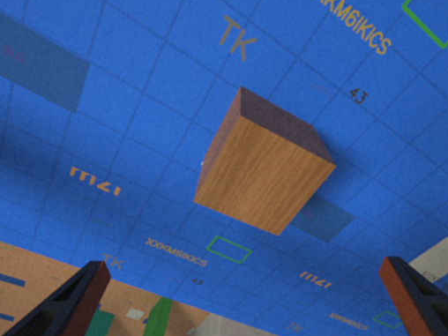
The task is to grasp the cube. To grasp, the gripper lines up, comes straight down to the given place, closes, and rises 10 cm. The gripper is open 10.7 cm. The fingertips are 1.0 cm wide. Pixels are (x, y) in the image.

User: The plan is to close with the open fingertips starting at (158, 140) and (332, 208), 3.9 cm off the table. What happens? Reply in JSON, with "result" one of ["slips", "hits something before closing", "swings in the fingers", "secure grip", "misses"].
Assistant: {"result": "secure grip"}
